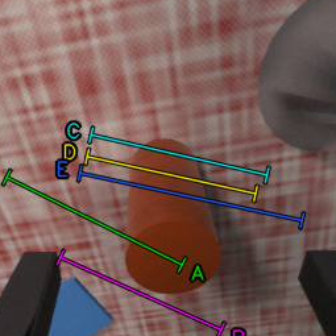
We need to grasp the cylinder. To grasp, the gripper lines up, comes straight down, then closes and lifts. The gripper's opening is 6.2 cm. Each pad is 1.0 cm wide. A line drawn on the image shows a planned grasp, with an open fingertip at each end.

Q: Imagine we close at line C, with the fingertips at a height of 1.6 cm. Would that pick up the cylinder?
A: No.
